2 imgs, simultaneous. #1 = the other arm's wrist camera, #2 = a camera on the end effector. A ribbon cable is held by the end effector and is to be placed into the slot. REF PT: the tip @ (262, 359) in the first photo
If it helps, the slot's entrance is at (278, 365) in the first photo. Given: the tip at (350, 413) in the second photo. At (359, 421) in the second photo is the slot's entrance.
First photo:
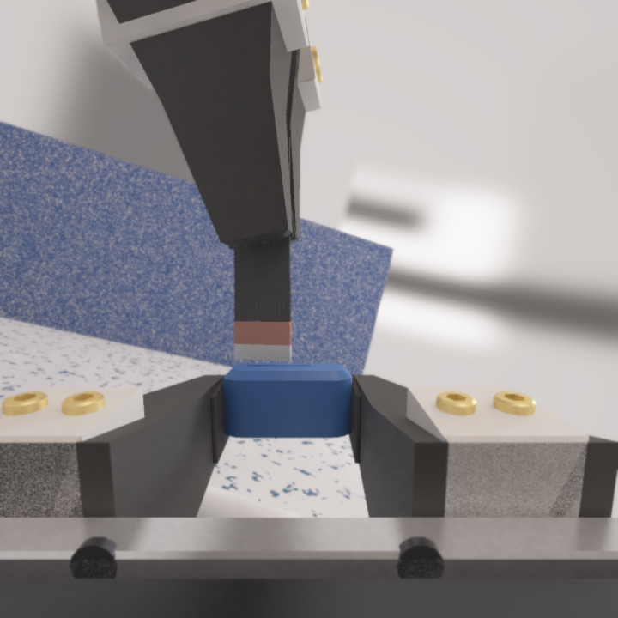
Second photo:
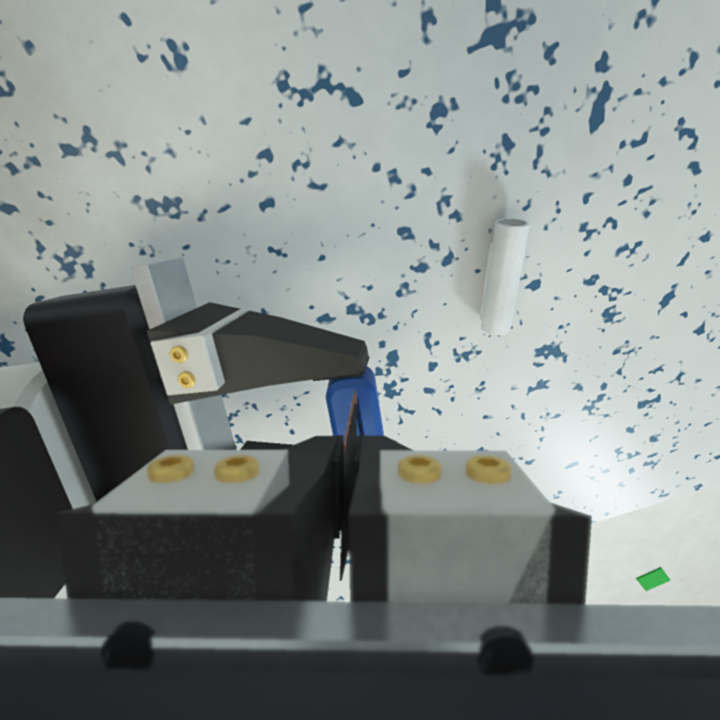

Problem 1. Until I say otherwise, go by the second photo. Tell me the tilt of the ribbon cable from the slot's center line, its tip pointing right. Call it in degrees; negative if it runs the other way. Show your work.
Tip at (350, 413)
50 mm back along its center line: (348, 521)
If it were straight, that would be at (341, 523)
The difference has a component of 7.5 px right
At about 5.06 px/mm, that's 7.5 / 5.06 = 1.5 mm
Its rear end leans asin(1.5 / 50) = 2° that way, so its tip points left
Answer: -2
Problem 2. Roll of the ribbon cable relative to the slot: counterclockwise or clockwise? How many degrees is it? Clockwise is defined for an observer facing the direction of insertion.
clockwise, 20°
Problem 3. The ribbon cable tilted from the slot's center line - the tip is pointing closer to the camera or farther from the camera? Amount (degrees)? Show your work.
Tip at (350, 413)
50 mm back along its center line: (348, 521)
If it were straight, that would be at (341, 523)
The difference has a component of 2.5 px closer to the camera
At about 4.2 px/mm, that's 2.5 / 4.2 = 0.6 mm
Its rear end leans asin(0.6 / 50) = 1° that way, so its tip points farther from the camera
Answer: farther, 1°
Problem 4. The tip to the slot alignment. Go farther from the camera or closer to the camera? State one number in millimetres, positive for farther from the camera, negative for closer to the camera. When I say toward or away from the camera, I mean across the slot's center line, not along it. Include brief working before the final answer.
The second photo: tip at (350, 413), slot at (359, 421)
The first photo: tip at (262, 359), slot at (278, 365)
Let g be the gap along the axis, d the offset away from the second photo's camera, and s the offset to the right in the second photo
s ≈ -3.0 mm
In the second photo it looks -2.4 mm out along the axis: 0.45 g + 0.89 d + 0.02 s = -2.4
In the first photo it looks 1.5 mm out along the axis: 0.98 g - 0.05 d + 0.17 s = 1.5
Solving: g = 1.9 mm, d = -3.6 mm
Answer: 3.6
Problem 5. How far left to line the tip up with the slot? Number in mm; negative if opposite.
-3.0
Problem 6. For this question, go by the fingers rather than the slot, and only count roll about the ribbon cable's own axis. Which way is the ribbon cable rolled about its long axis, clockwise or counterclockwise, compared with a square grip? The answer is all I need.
clockwise
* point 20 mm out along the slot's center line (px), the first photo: (278, 290)
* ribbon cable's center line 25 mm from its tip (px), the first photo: (261, 264)
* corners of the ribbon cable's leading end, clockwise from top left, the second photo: (353, 389), (356, 389), (346, 437), (343, 436)
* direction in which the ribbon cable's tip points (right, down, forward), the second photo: [-0.02, -0.31, 0.95]
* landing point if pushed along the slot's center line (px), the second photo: (350, 410)
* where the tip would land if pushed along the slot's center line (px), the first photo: (262, 367)
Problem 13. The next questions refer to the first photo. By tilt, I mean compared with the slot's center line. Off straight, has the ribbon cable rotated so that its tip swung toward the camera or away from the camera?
Toward the camera
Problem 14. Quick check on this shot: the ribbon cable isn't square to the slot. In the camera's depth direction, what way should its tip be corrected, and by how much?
Away from the camera, 2°
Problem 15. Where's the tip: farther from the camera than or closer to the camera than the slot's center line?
closer
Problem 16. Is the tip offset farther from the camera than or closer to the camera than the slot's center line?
closer
